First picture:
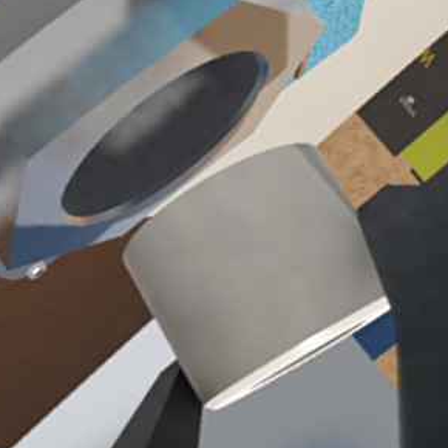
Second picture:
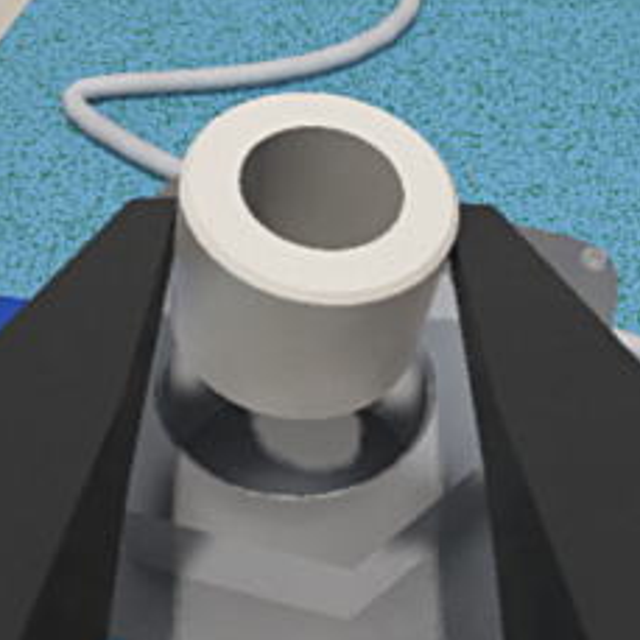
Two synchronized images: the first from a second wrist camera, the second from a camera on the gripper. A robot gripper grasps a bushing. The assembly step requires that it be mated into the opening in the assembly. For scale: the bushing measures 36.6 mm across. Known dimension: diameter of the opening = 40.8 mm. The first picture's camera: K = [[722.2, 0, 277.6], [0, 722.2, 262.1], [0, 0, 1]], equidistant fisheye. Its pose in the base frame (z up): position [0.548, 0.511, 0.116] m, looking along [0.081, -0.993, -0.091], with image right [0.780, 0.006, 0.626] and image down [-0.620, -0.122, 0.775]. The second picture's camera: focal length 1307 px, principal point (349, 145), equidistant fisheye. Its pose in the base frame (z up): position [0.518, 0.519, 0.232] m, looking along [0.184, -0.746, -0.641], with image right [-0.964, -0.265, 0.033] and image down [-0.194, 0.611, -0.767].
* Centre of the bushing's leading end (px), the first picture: (222, 208)
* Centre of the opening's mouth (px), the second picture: (295, 382)
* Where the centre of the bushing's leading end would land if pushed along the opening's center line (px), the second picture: (295, 376)
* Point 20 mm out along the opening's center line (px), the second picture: (295, 292)
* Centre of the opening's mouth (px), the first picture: (167, 142)
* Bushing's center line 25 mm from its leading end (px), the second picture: (319, 198)
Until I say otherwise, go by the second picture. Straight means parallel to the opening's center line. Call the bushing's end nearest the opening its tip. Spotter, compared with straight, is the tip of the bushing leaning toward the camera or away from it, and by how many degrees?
Away from the camera, 6°
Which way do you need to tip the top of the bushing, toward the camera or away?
away
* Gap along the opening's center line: 1.4 cm
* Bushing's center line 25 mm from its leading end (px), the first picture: (300, 341)
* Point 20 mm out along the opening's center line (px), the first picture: (241, 235)
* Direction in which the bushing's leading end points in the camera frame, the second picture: [-0.16, 0.69, 0.71]
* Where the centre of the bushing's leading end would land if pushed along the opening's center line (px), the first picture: (170, 143)
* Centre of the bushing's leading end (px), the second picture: (295, 312)
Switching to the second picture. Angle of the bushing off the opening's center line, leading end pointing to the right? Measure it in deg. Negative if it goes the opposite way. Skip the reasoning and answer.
-7
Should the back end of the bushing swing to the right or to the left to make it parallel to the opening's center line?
Left
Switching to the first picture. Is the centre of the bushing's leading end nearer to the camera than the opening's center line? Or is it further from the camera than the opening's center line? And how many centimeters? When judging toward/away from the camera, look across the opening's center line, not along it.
Further, 0.1 cm
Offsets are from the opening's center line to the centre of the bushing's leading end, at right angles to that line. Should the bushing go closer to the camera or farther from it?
Closer
